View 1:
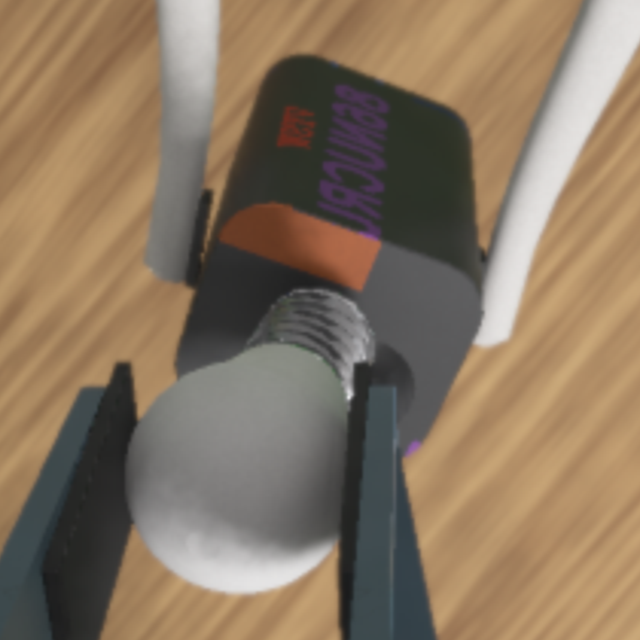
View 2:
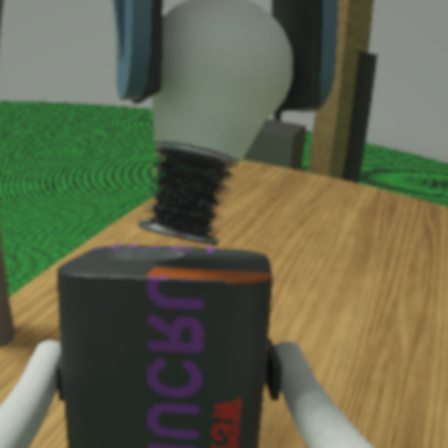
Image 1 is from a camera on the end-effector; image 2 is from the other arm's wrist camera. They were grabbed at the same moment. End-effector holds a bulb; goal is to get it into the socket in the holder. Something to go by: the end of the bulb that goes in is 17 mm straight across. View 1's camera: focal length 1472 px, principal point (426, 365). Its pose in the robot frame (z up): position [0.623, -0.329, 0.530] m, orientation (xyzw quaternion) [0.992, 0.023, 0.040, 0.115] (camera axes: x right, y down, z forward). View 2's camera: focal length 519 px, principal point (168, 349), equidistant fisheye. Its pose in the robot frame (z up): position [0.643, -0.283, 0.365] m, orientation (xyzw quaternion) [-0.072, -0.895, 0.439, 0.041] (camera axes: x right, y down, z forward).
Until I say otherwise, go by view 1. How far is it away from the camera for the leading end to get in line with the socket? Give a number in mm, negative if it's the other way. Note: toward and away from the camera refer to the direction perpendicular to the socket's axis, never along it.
+11

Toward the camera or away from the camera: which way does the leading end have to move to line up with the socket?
away
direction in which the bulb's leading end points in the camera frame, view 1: [0.22, -0.51, 0.83]
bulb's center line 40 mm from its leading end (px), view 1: (229, 498)
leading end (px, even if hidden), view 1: (321, 336)
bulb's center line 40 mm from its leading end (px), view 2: (223, 42)
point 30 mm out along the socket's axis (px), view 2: (144, 114)

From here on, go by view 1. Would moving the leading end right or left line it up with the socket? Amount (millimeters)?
right, 6 mm
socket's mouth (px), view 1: (356, 387)

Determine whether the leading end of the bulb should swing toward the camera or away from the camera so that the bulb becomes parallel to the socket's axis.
away
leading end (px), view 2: (177, 236)
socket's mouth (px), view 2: (143, 253)
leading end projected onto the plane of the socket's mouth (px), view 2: (177, 262)
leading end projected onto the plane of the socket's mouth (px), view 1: (323, 318)

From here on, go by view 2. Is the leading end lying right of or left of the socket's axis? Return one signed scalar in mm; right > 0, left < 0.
+7
